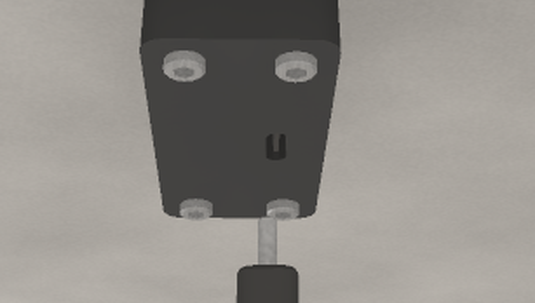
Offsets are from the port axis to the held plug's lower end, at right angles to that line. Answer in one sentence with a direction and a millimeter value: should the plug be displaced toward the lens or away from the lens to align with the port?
It should be displaced 2.1 mm away from the lens.
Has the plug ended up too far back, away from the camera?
No
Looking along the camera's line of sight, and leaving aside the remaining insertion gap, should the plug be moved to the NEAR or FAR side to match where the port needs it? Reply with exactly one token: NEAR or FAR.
FAR
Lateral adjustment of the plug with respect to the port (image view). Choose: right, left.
Right
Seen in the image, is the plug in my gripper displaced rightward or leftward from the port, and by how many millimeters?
Leftward, 1.3 mm
